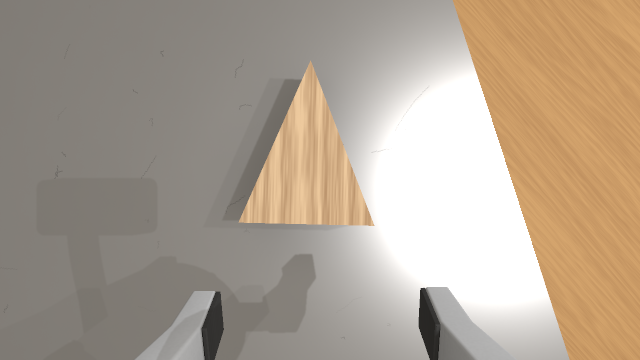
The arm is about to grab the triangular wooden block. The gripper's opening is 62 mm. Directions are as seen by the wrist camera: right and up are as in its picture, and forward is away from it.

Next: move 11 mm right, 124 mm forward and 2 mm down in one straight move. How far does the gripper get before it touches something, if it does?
About 110 mm

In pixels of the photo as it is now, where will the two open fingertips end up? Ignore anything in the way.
(285, 254) and (392, 253)

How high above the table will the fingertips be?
-13 mm

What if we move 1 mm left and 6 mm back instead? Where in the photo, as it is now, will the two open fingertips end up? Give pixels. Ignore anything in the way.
(215, 316) and (421, 312)

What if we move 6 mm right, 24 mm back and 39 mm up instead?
(227, 187) and (462, 183)

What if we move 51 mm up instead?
(222, 148) and (419, 145)

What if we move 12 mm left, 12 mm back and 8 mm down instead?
(174, 347) and (387, 343)

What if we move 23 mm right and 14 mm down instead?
(294, 355) and (491, 352)

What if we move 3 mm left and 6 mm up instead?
(213, 290) and (410, 286)

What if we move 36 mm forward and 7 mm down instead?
(241, 303) and (399, 301)
